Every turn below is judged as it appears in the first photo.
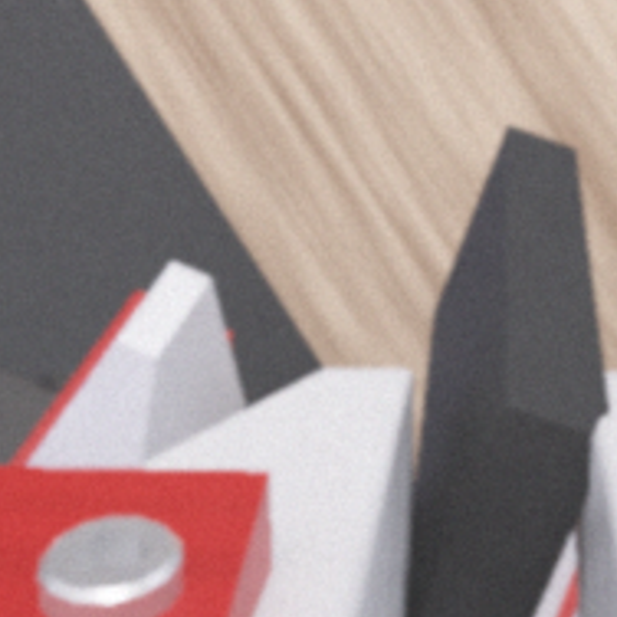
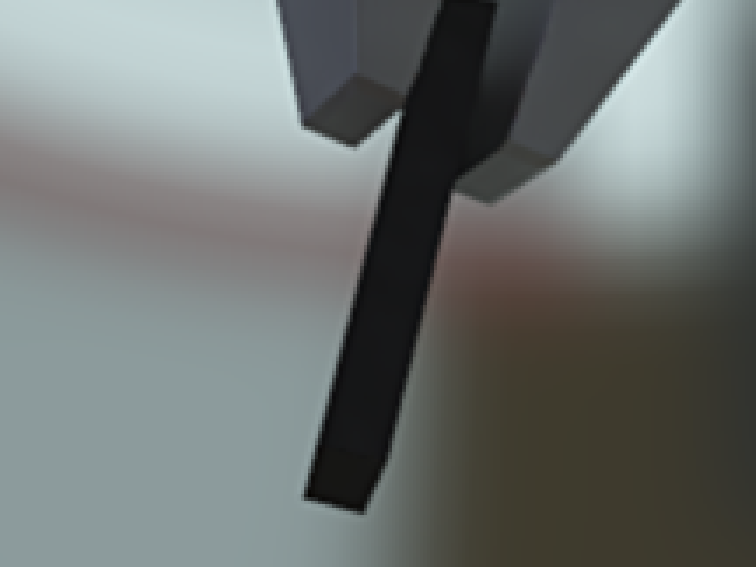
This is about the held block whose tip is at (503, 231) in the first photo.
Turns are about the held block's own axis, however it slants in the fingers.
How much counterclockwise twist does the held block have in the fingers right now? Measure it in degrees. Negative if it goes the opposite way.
-20
